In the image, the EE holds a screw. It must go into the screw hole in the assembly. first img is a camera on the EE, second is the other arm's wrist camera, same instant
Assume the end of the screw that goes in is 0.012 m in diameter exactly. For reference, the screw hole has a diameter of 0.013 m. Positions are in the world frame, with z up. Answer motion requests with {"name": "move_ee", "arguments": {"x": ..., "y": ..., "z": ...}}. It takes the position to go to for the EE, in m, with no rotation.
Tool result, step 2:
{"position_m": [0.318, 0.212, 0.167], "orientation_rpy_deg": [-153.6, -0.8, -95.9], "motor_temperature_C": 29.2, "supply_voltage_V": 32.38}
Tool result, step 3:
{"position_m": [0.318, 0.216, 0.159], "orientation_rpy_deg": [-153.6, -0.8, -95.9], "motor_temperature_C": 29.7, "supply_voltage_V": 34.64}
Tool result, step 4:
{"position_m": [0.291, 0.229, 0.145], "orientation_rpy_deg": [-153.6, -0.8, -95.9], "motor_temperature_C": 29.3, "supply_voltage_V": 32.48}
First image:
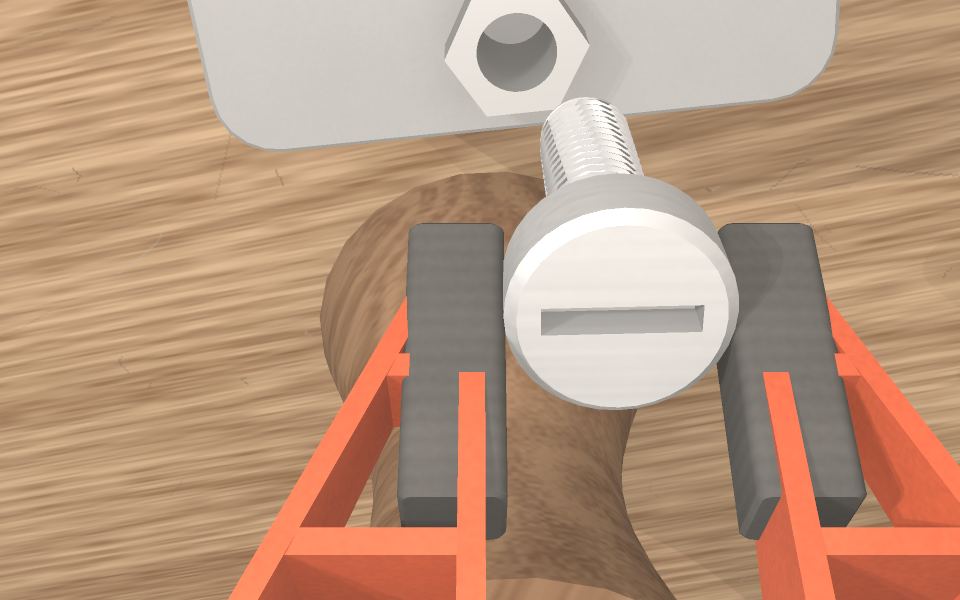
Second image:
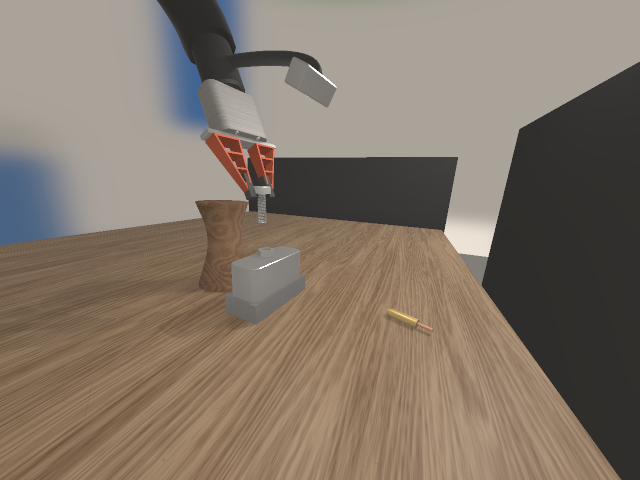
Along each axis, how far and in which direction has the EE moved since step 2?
[-0.027, 0.017, -0.022]
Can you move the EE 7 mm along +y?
{"name": "move_ee", "arguments": {"x": 0.291, "y": 0.236, "z": 0.145}}
